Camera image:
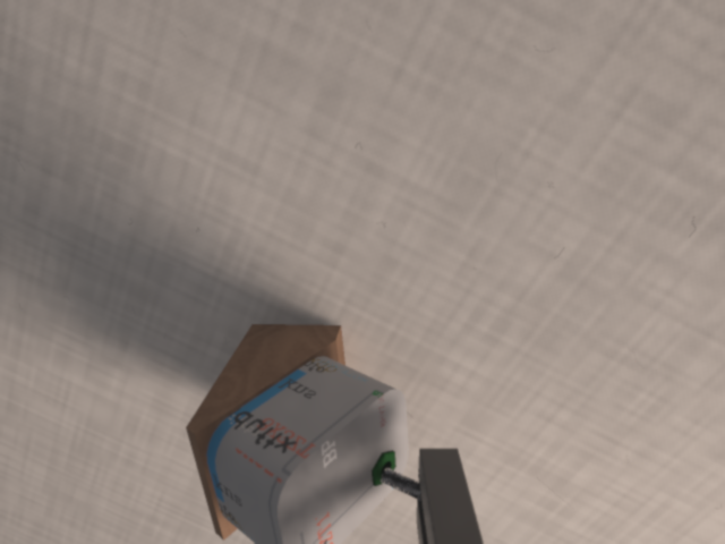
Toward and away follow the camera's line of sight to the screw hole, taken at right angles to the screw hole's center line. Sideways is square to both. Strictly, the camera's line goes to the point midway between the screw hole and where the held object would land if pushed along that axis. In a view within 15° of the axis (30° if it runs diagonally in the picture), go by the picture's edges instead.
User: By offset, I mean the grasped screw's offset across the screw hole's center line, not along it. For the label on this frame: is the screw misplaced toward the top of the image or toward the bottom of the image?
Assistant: Bottom
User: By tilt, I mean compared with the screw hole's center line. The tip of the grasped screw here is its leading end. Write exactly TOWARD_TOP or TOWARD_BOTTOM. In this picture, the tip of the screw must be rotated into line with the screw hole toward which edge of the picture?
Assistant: TOWARD_TOP
